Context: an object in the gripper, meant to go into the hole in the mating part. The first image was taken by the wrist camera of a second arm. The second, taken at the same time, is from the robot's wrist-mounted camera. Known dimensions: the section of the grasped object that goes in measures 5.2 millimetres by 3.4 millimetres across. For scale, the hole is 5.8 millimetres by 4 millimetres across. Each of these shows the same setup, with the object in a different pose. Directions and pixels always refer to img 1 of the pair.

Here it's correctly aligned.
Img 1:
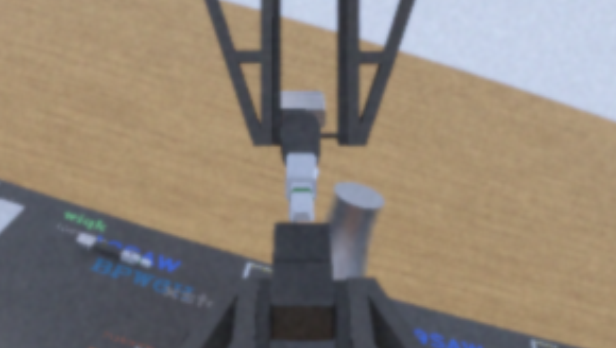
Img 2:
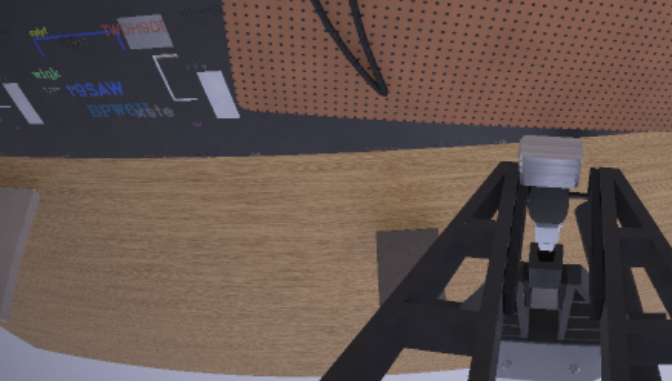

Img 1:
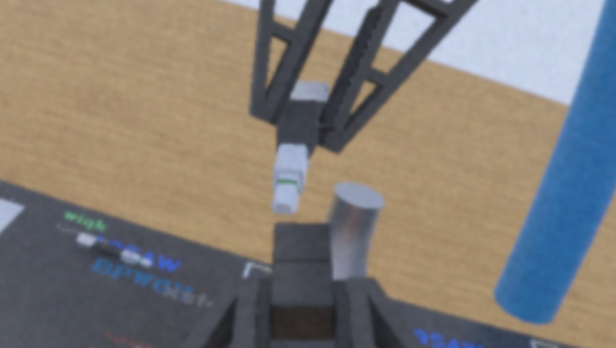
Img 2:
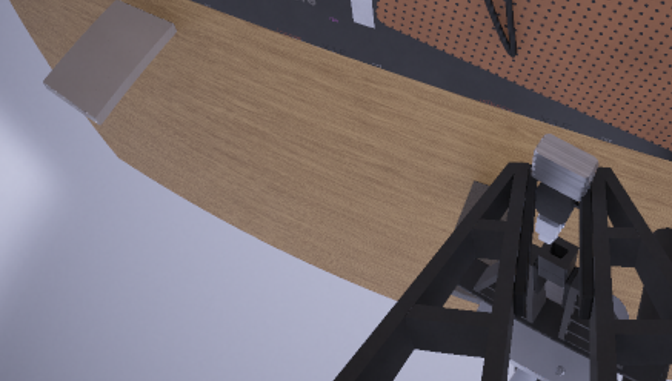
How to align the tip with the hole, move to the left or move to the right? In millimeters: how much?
right, 4 mm
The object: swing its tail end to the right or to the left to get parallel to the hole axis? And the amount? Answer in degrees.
left, 5°
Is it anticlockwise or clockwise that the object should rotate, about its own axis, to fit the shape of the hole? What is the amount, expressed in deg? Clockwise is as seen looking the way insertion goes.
clockwise, 1°
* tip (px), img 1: [283, 208]
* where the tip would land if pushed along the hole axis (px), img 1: [282, 236]
